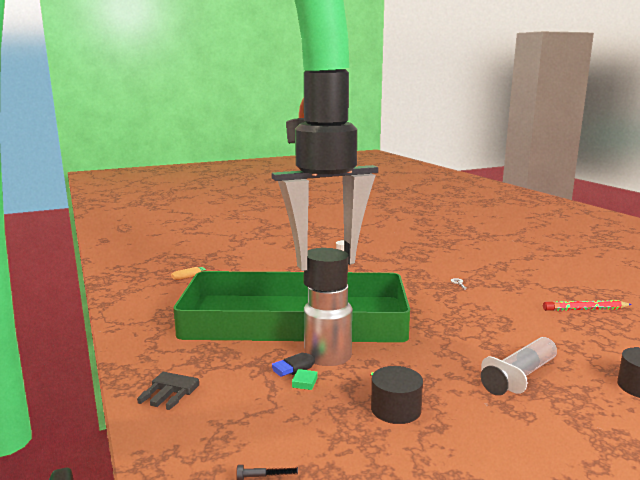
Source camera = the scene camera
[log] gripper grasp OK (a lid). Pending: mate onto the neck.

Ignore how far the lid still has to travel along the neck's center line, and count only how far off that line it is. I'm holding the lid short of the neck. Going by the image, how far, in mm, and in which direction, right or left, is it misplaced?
2.7 mm, left
